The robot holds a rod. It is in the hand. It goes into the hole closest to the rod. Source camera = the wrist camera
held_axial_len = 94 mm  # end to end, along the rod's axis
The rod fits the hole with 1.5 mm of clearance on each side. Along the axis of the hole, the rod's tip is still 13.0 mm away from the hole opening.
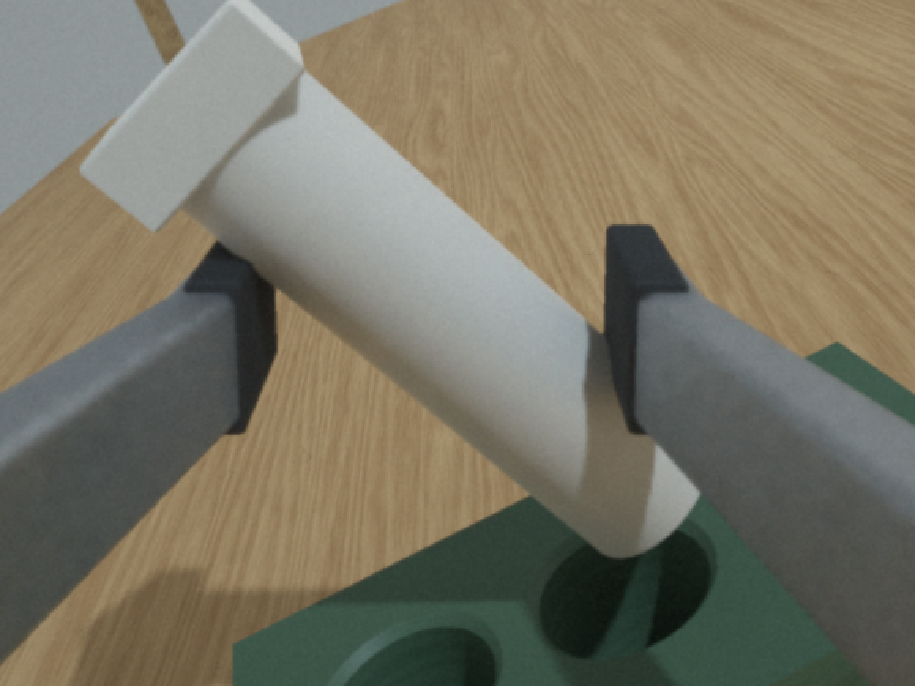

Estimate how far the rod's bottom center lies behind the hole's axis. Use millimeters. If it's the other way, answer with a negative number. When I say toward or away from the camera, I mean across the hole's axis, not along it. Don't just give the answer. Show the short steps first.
Bottom at (647, 482), hole at (619, 579)
Gap along the axis ≈ 13.0 mm
Pushed straight in, it lands at (676, 551)
Its miss has a component of 4.2 px away from the viewer
Scale that way ≈ 4.32 px/mm
Offset = 4.2 / 4.32 = 1.0 mm
Answer: +1.0
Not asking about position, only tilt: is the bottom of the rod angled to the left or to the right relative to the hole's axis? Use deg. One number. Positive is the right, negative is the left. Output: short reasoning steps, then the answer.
Bottom at (647, 482)
50 mm back along its center line: (408, 279)
If it were straight, that would be at (528, 193)
The difference has a component of 144.5 px to the left
At about 7.1 px/mm, that's 144.5 / 7.1 = 20.4 mm
Its rear end leans asin(20.4 / 50) = 24° that way, so its bottom points to the right
Answer: +24
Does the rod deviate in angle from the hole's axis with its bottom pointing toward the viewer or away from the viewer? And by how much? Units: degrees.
Away, 2°
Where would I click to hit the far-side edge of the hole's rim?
(599, 527)
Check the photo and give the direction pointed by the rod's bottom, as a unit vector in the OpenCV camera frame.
[0.72, 0.65, 0.24]
